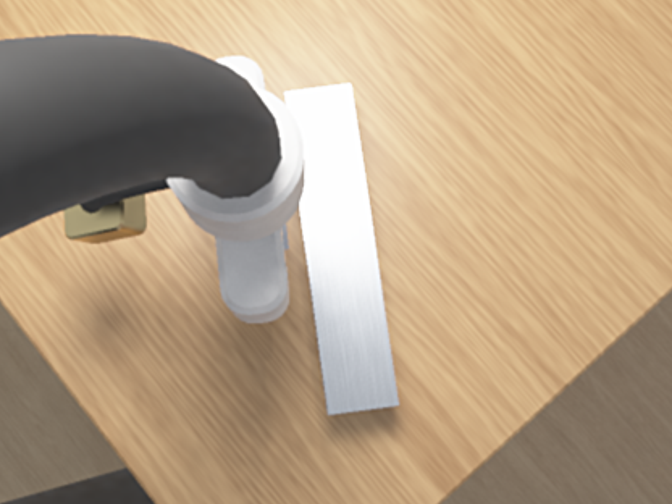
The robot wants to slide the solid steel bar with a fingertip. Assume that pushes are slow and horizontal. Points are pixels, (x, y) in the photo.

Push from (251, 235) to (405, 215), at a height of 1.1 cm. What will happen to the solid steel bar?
It slides, and turns clockwise by about 35° (seen from above).

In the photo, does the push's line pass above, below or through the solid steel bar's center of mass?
Above it

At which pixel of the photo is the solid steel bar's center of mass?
(339, 246)

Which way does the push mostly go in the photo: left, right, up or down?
right
